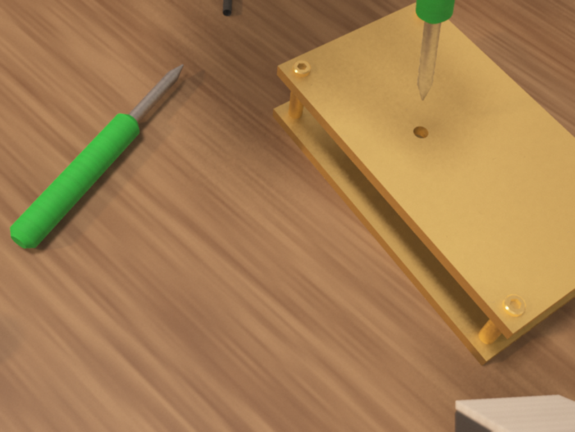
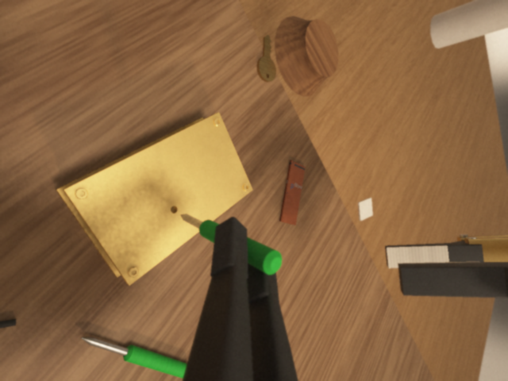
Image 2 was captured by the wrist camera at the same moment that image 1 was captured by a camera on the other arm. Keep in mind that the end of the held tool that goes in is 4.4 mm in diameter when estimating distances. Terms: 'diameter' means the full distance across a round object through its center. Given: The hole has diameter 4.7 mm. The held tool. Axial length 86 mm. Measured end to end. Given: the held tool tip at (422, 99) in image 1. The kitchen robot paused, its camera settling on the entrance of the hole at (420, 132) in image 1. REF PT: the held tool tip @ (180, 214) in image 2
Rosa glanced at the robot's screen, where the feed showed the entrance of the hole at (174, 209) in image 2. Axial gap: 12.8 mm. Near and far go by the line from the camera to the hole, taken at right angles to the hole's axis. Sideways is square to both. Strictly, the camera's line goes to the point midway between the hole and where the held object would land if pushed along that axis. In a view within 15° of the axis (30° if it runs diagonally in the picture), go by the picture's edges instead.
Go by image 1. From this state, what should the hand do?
Swing the held tool's back end 9.2° right, pivoting on its tip. Move the held tool 3.0 mm right and 0.7 mm toward the camera. Then slide it straight in.
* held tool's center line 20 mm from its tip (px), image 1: (429, 47)
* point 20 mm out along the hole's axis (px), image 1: (438, 88)
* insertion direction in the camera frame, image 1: [-0.08, 0.52, 0.85]
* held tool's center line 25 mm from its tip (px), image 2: (200, 225)
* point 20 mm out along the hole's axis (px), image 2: (190, 211)
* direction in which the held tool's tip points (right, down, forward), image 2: [-0.61, -0.15, 0.78]
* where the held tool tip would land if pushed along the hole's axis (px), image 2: (171, 213)
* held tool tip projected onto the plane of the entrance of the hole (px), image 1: (412, 127)
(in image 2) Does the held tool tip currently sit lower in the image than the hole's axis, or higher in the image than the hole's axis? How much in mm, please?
lower, 2.6 mm
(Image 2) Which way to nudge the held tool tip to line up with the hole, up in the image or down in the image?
up
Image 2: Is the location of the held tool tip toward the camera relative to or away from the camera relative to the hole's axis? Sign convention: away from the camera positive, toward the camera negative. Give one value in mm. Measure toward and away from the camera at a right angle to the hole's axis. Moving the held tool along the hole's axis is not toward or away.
-1.6
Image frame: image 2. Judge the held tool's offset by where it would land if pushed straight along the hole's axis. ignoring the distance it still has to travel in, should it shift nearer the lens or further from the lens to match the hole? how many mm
further from the lens, 1.6 mm
